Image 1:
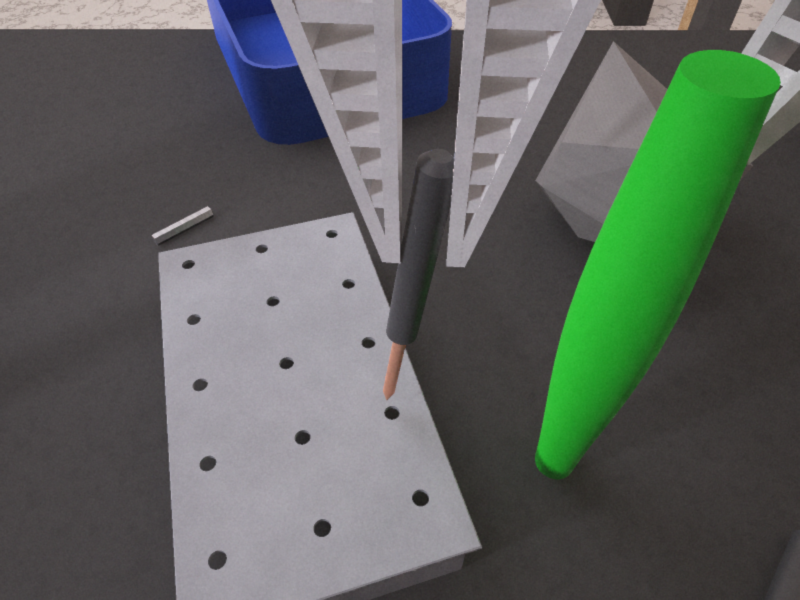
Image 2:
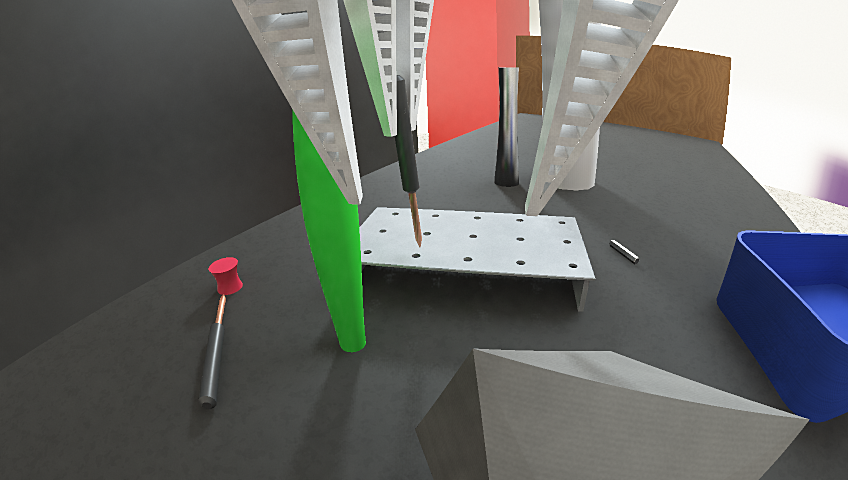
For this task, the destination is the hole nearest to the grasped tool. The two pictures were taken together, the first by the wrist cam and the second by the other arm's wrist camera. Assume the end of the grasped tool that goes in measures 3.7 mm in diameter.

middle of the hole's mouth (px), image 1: (392, 412)
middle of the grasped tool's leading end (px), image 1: (386, 399)
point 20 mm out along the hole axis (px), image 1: (390, 379)
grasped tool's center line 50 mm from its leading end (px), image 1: (408, 300)
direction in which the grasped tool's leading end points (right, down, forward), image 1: [-0.12, 0.63, 0.77]
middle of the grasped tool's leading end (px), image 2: (420, 247)
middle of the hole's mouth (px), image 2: (416, 255)
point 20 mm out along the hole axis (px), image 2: (414, 223)
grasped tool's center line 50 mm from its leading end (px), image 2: (407, 164)
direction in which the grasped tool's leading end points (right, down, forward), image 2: [0.12, 0.84, 0.52]
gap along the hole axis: 5 mm
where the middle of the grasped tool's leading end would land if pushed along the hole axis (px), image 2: (420, 255)
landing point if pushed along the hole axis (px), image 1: (387, 407)
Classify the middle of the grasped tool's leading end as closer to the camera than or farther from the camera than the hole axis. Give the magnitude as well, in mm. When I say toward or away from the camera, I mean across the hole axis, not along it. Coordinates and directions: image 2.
0 mm
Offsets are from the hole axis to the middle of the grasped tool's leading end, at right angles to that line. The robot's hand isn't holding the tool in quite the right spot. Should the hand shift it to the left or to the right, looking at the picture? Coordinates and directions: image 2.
It should shift it to the left.
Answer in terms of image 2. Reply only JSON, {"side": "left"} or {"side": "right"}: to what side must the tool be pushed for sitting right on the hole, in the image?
{"side": "left"}
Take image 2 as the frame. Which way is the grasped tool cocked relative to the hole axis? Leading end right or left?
right
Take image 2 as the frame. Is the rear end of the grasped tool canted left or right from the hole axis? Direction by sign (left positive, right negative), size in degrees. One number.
5
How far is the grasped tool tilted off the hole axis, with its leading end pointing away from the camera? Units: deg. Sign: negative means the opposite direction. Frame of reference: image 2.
6
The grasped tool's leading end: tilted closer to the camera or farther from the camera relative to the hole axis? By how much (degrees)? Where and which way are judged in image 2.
farther, 6°
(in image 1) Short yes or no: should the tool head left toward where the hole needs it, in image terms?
No
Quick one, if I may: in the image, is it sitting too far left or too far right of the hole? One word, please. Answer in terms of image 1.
left
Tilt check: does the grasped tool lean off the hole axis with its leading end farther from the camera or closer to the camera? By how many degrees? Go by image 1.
farther, 1°
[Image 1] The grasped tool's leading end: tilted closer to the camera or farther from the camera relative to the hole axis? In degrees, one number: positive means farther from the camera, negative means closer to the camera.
1
